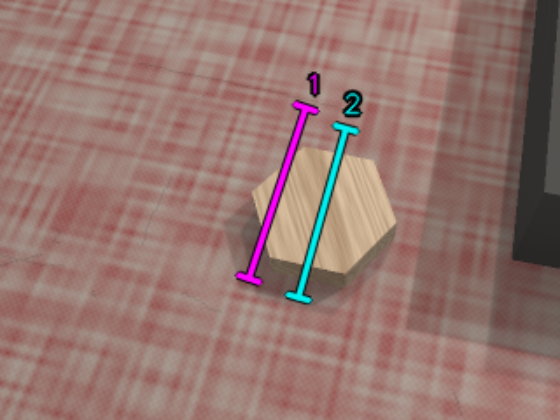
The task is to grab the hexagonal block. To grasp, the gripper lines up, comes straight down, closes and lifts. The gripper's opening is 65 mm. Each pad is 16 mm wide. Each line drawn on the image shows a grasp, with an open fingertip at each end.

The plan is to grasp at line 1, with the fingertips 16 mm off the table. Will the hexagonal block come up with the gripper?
No
